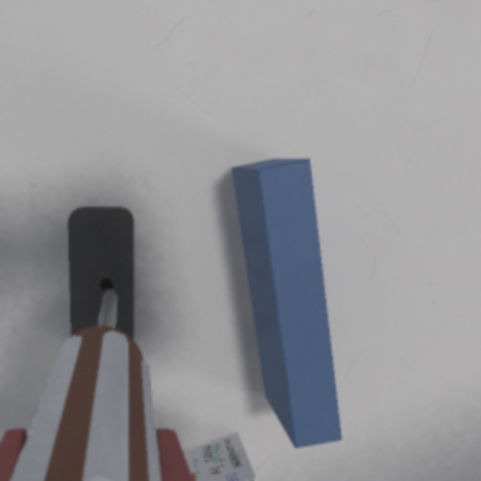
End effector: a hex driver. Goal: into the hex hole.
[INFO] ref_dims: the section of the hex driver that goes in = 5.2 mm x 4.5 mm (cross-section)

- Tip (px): [110, 296]
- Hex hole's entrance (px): [106, 285]
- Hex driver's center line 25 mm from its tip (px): [108, 312]
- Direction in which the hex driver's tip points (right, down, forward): [0.00, -0.26, 0.97]
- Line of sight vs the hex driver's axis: 12 degrees

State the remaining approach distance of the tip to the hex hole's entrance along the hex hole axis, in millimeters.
Can't tell exactly when looking along the axis: roughly 0 to 18 mm. A side view would settle it.
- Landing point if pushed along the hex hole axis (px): [111, 292]
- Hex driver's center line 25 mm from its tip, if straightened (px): [108, 312]

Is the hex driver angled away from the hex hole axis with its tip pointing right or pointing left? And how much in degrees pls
0 degrees

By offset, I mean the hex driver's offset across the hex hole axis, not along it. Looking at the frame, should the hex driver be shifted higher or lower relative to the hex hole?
Higher

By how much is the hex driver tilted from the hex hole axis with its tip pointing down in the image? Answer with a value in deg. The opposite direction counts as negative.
0

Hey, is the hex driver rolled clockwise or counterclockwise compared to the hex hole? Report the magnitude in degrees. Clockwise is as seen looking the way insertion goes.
Can't tell exactly from this view: probably between 6 degrees clockwise and 22 degrees counterclockwise. I'd look again from closer, or from another side.
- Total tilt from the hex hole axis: 0 degrees
